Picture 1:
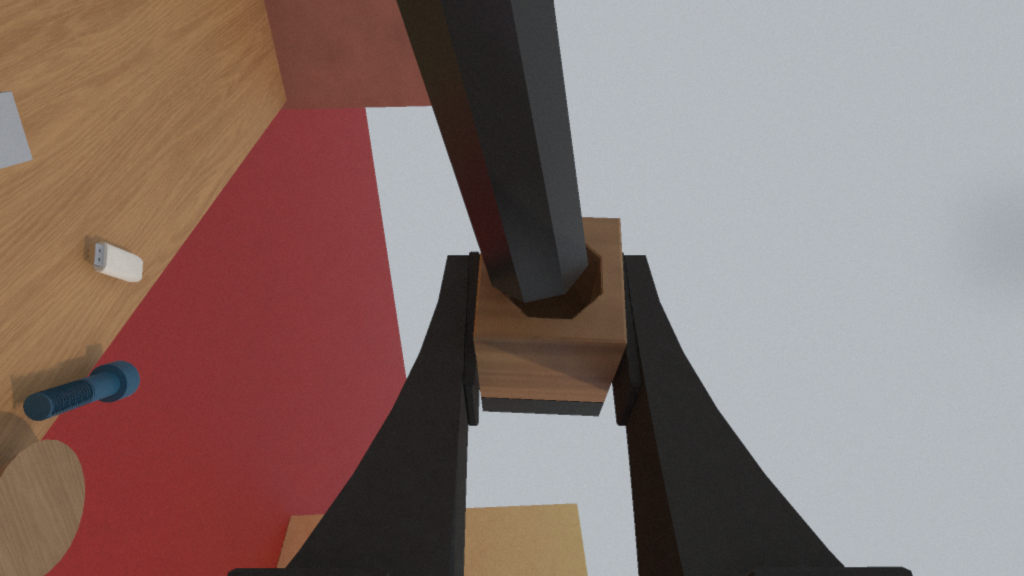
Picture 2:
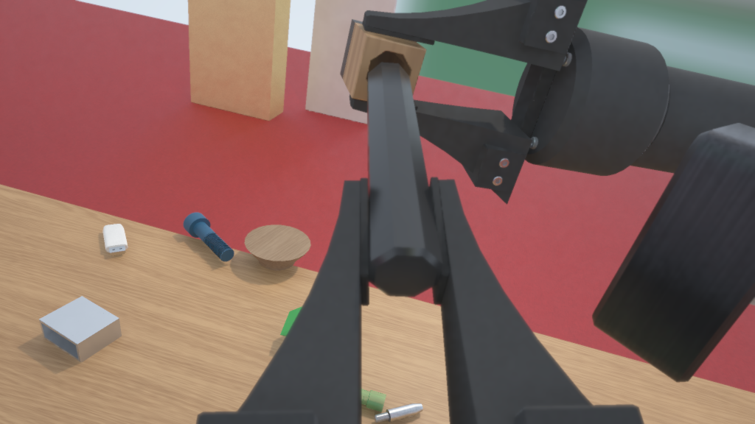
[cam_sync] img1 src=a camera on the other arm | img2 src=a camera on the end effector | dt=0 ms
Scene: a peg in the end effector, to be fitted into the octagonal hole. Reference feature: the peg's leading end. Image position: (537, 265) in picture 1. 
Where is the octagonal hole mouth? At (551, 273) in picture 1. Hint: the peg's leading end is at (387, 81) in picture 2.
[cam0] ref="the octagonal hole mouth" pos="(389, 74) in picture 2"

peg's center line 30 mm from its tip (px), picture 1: (499, 101)
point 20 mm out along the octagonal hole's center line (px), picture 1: (559, 191)
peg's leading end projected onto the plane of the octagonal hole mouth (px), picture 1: (537, 271)
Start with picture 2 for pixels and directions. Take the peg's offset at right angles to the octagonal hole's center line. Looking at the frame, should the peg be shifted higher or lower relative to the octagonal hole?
Higher
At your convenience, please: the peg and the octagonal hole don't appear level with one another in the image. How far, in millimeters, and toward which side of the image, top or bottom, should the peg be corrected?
Toward the top, 2 mm
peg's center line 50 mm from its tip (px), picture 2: (394, 157)
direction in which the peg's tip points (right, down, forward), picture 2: [-0.02, -0.64, 0.77]
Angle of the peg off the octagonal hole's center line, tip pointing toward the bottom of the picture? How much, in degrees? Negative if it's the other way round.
-8
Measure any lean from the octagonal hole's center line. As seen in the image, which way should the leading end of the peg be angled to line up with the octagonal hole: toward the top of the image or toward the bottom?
bottom
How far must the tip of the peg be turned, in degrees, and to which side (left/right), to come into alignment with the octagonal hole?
10 degrees, left
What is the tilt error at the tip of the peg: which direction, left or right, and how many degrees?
Right, 10°
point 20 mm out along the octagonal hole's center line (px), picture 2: (402, 90)
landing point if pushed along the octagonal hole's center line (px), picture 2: (386, 80)
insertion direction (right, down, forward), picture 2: [-0.20, -0.51, 0.83]
